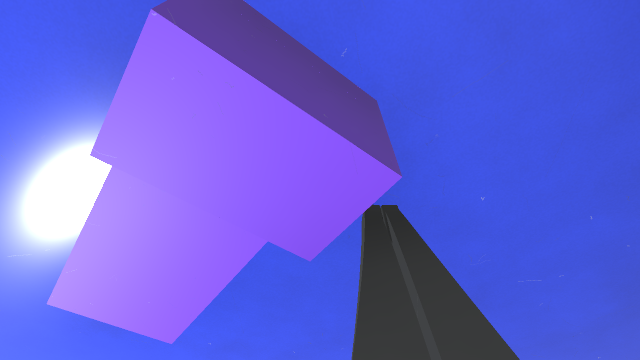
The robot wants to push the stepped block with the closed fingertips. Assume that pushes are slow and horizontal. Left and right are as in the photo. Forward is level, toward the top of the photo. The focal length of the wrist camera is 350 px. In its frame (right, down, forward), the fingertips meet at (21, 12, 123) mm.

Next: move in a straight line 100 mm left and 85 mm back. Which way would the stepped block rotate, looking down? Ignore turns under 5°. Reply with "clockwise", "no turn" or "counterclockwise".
no turn
